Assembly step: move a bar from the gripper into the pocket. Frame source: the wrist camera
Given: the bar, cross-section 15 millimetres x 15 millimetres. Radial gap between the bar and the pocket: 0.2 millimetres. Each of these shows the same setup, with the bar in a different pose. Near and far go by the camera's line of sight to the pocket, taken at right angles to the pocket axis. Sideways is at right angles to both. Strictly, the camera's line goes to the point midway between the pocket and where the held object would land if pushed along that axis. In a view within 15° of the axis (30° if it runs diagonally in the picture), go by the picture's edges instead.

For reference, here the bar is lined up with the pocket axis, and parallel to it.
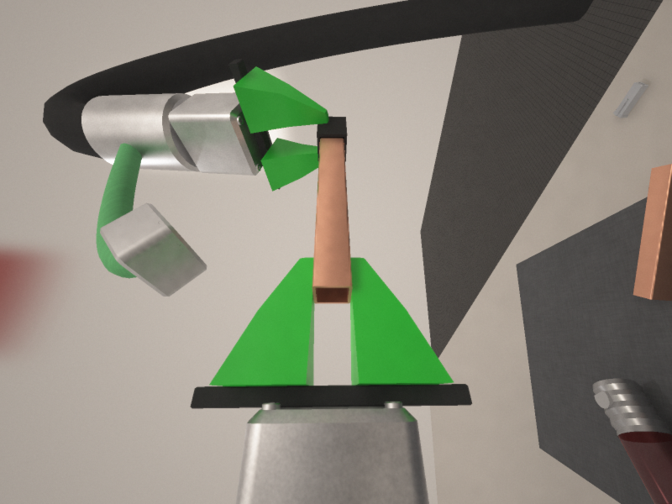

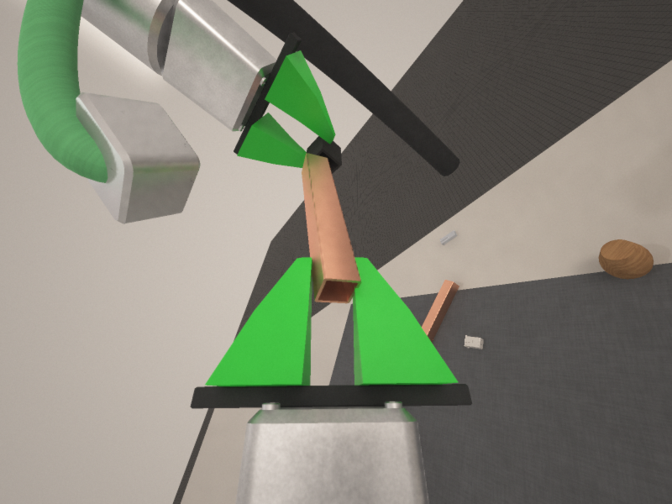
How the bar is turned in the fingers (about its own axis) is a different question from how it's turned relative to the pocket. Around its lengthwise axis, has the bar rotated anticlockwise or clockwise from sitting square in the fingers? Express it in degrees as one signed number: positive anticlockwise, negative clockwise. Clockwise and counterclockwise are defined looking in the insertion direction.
-17
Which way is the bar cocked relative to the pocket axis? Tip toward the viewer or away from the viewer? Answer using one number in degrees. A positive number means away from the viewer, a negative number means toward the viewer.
+8
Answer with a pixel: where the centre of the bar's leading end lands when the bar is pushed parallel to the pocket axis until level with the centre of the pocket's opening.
[315, 156]

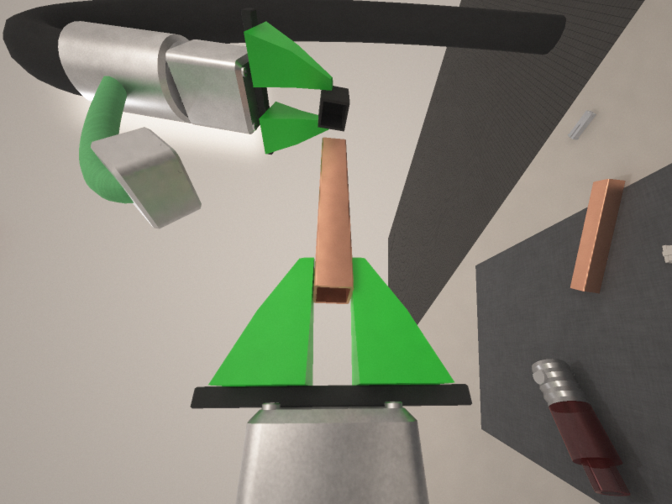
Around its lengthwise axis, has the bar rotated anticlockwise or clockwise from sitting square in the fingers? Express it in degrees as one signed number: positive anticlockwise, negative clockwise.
-5
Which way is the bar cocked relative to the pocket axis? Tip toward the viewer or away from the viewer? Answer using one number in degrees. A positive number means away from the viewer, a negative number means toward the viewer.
0
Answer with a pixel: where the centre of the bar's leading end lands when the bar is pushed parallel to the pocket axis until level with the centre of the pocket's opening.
[333, 130]

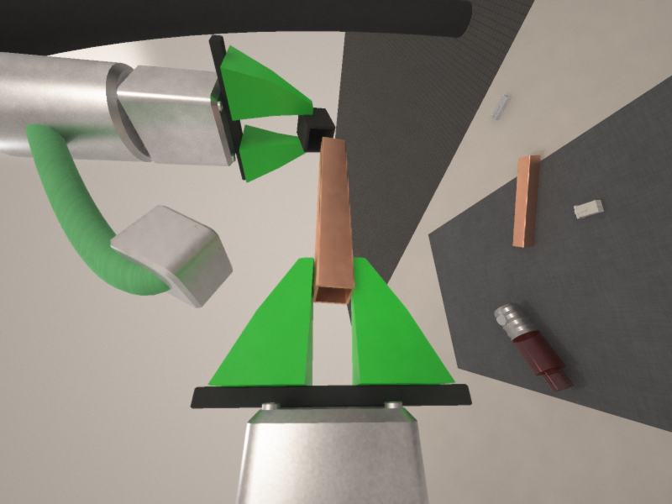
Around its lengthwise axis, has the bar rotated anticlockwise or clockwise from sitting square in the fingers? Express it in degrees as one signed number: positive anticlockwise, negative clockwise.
-9
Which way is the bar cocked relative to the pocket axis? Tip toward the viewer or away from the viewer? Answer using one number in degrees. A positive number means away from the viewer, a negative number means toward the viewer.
+12
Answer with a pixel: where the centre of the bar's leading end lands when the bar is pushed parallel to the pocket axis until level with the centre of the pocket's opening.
[326, 137]

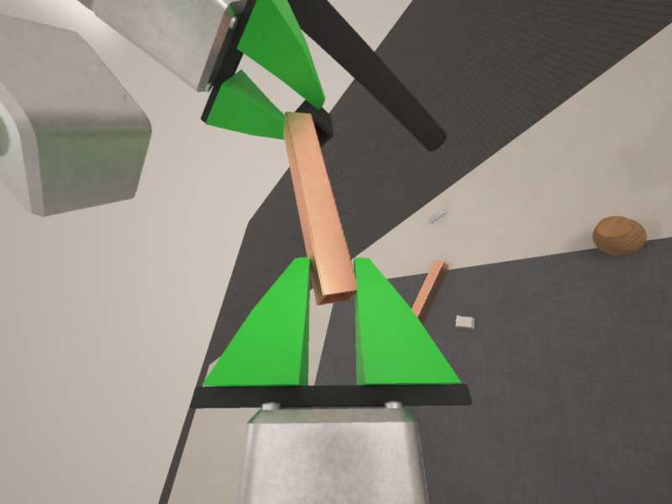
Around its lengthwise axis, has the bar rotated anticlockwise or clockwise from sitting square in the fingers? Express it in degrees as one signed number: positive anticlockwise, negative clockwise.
-14
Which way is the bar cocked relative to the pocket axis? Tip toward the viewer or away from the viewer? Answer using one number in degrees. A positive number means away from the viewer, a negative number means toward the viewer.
-7
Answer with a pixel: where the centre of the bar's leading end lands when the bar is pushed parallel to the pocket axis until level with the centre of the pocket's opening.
[297, 122]

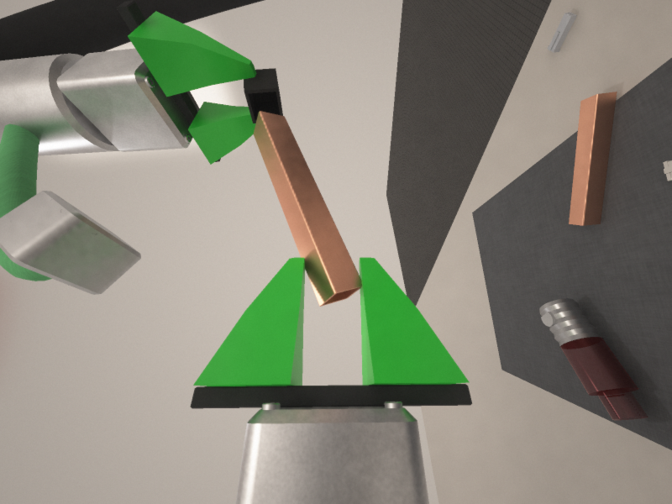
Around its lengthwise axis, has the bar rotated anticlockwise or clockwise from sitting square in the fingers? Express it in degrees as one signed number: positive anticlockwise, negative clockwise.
-29
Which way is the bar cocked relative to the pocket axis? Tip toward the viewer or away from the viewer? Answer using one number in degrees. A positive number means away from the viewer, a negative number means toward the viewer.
-6
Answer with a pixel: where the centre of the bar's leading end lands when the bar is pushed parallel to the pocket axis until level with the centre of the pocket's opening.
[267, 110]

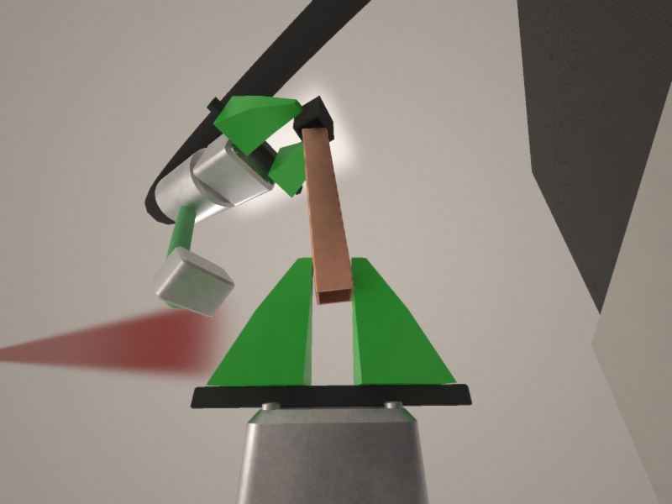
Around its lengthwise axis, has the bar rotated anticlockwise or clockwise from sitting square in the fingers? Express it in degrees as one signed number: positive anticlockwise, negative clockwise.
0
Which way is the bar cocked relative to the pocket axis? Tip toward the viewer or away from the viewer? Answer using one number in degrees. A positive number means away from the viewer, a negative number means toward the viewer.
-3
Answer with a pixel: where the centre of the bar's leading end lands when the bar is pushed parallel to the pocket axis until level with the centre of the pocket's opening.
[315, 136]

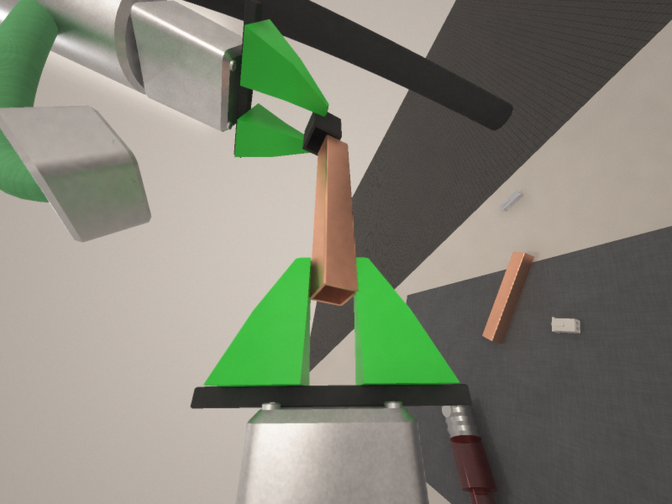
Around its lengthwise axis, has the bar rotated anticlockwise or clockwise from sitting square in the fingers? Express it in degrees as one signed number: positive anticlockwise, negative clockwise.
-26
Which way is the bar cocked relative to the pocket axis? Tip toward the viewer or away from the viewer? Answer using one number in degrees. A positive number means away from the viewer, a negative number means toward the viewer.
0
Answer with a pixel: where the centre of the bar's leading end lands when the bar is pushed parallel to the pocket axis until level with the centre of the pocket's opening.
[332, 148]
